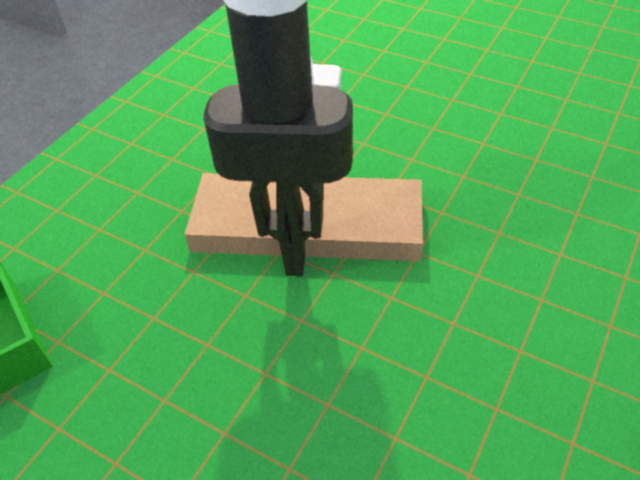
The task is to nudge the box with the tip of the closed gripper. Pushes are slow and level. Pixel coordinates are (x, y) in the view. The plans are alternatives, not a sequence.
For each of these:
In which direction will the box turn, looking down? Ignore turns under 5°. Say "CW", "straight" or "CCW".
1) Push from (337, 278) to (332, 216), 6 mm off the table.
CCW
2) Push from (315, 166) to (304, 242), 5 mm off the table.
straight
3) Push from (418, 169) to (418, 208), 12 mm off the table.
CW
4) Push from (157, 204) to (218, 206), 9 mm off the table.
straight
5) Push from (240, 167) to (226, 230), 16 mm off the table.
CCW
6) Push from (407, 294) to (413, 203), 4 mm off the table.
CCW
